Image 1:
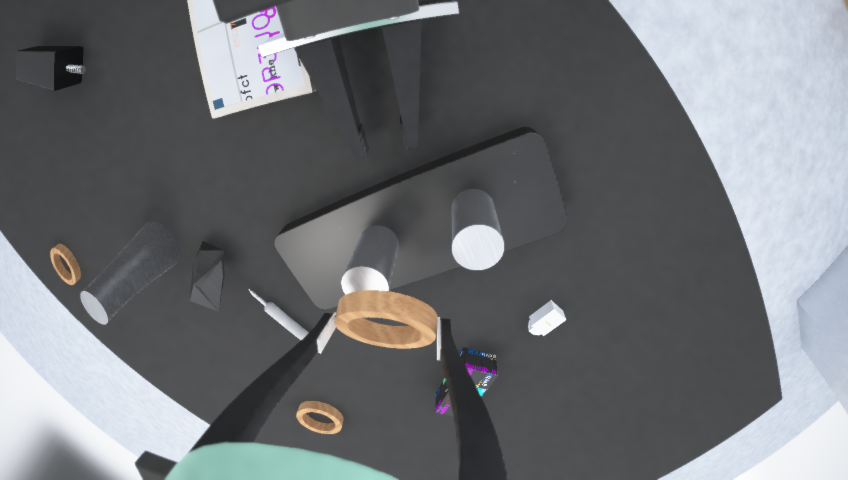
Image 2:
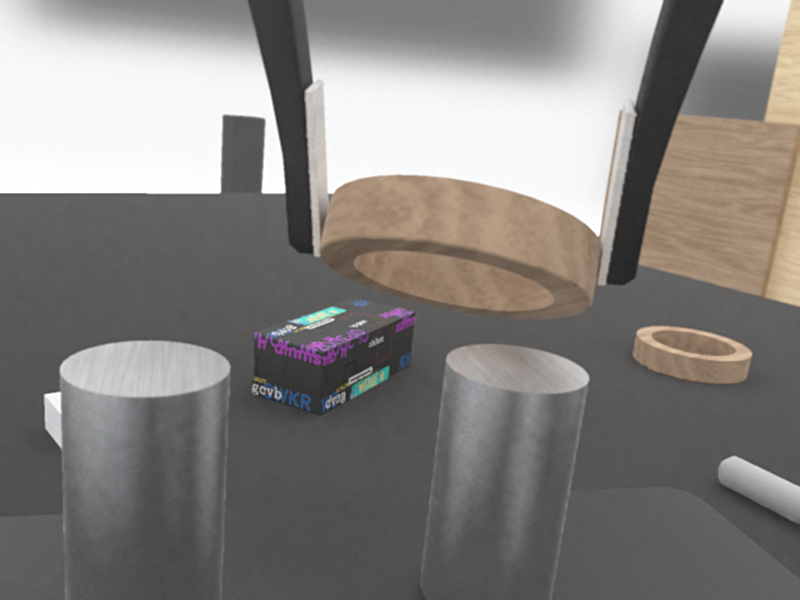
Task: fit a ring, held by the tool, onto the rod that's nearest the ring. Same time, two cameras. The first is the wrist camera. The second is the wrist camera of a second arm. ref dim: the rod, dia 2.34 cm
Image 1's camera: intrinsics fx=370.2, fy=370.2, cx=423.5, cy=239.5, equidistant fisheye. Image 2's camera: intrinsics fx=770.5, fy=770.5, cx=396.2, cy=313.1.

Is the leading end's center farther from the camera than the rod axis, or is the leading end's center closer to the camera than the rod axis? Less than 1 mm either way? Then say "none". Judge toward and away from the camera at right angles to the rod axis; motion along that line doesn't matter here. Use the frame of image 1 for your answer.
farther

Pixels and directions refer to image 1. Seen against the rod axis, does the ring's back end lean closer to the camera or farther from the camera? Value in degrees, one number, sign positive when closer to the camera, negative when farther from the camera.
-26.0
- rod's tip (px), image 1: x=364, y=286
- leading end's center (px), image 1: x=387, y=312
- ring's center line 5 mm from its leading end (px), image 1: x=386, y=322
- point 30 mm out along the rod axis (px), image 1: x=351, y=328
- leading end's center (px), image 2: x=452, y=283
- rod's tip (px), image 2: x=516, y=366
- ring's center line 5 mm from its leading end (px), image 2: x=458, y=255
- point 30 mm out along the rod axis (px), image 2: x=543, y=184
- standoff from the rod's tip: 11.1 mm
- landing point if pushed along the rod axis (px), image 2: x=445, y=345
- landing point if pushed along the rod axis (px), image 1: x=390, y=297

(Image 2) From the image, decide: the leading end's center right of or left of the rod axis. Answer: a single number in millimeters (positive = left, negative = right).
+12.5

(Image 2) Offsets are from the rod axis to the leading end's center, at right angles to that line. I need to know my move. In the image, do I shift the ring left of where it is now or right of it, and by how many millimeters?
Right of it, 12.5 mm
